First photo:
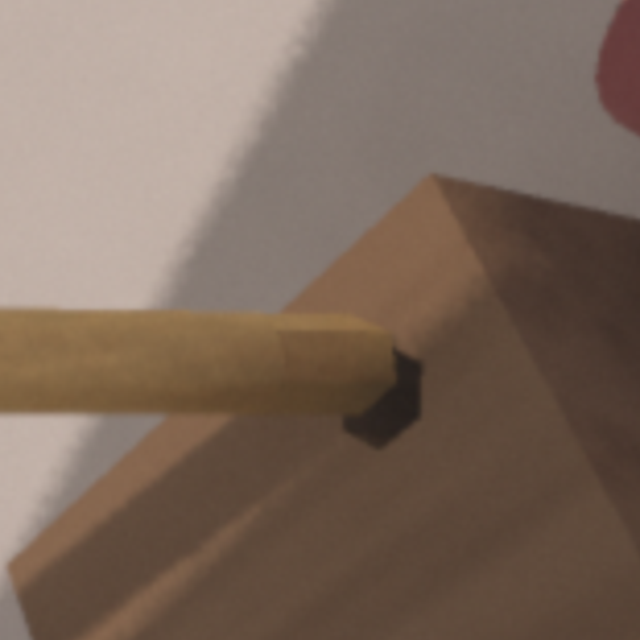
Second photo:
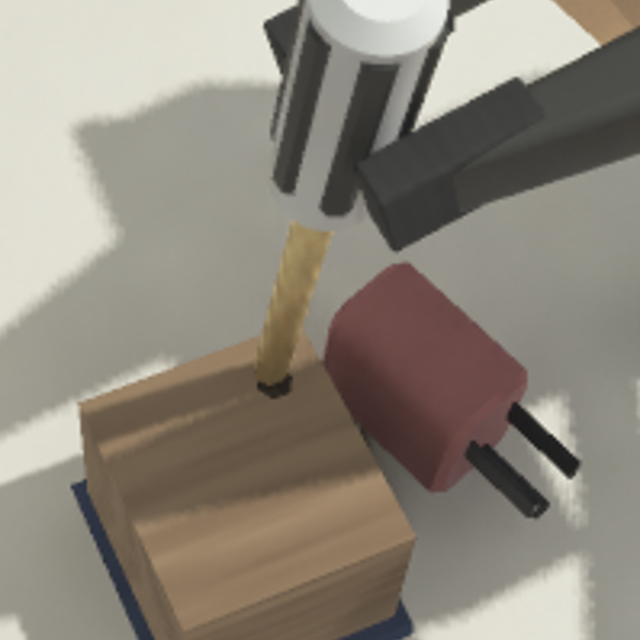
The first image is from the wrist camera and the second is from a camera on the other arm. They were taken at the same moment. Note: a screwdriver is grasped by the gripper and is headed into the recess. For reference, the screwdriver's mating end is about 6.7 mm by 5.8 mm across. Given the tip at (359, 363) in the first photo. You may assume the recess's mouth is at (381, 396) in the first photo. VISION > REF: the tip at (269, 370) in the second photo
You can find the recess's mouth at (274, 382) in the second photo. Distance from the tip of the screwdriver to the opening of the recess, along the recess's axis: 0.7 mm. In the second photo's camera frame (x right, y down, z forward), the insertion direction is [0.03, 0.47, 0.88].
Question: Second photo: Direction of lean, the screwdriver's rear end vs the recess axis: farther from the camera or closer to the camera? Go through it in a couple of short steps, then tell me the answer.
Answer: If it were straight, the screwdriver would be seen about 31° from end-on
It's seen about 21° from end-on
Its rear end leans 31 - 21 = 10° closer to the camera, so its tip points farther from the camera
Answer: closer
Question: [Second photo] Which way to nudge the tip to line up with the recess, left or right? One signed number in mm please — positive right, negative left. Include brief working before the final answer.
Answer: Tip at (269, 370), recess at (274, 382)
Gap along the axis ≈ 0.7 mm
Pushed straight in, it lands at (269, 372)
Its miss has a component of 6.0 px left
Scale that way ≈ 5.22 px/mm
Offset = 6.0 / 5.22 = 1.1 mm
Answer: 1.1
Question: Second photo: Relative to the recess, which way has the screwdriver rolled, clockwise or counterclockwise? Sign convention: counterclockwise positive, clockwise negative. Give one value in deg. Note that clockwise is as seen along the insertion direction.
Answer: 1
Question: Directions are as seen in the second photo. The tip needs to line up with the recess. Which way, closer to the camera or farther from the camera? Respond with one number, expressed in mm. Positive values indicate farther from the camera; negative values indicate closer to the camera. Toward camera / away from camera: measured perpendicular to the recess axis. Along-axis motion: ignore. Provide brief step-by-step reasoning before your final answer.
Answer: The second photo: tip at (269, 370), recess at (274, 382)
The first photo: tip at (359, 363), recess at (381, 396)
Let g be the gap along the axis, d the offset away from the second photo's camera, and s the offset to the right in the second photo
s ≈ -1.2 mm
In the second photo it looks 2.3 mm out along the axis: 0.51 g + 0.86 d = 2.3
In the first photo it looks 1.7 mm out along the axis: 0.74 g + 0.2 d - 0.65 s = 1.7
Solving: g = 0.6 mm, d = 2.3 mm
Answer: -2.3
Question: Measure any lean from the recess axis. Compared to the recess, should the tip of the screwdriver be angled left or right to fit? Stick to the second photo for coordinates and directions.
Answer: Right.
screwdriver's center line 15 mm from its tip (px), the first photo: (181, 362)
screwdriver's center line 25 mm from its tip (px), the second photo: (284, 322)
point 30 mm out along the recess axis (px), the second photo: (282, 297)
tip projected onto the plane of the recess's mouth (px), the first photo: (367, 365)
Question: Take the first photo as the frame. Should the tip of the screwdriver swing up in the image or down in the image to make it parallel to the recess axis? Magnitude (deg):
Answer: 8 degrees down
